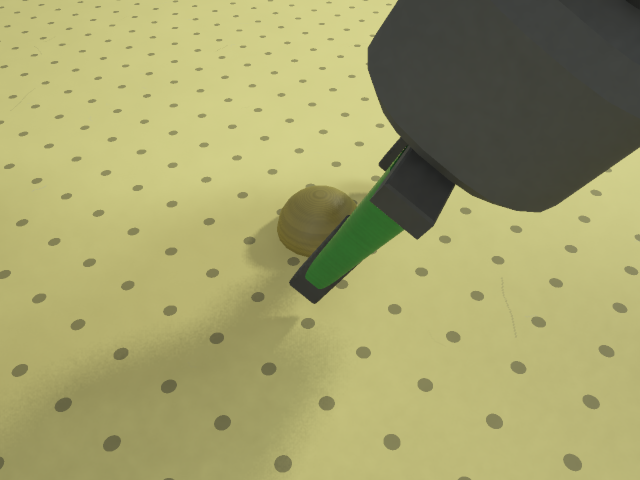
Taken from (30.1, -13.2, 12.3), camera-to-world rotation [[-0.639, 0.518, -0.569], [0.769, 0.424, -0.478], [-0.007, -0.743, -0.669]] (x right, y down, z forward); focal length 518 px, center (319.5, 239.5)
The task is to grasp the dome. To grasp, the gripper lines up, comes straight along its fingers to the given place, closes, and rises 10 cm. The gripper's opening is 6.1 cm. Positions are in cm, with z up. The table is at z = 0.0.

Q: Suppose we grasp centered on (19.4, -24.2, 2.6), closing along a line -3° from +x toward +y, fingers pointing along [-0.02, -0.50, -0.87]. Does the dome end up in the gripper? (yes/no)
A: no
